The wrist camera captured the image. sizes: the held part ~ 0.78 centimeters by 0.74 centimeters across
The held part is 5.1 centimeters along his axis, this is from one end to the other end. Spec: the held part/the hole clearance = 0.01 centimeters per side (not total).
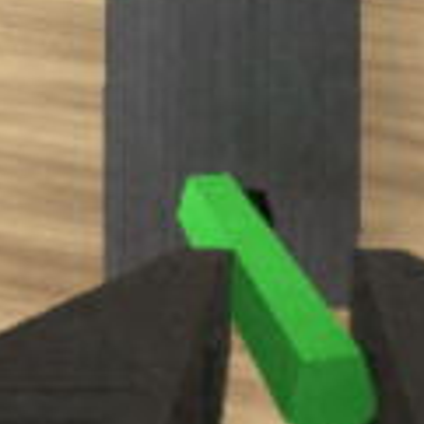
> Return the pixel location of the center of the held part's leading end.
(208, 202)
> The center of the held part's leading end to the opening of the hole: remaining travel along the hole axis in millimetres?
12.4 mm
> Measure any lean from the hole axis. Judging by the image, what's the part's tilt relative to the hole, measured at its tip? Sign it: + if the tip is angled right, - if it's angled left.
-15°
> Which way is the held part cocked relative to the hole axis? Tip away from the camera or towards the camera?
Away
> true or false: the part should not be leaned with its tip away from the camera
true
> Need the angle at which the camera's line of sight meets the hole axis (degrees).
19 degrees
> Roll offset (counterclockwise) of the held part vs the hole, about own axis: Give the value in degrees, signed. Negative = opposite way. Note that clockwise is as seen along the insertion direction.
0
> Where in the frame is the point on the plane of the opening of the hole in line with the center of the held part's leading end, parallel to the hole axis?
(215, 172)
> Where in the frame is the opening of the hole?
(245, 216)
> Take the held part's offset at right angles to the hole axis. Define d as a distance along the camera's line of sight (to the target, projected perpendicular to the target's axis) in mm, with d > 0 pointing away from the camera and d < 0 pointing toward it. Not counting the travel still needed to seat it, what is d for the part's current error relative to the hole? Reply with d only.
-5.1
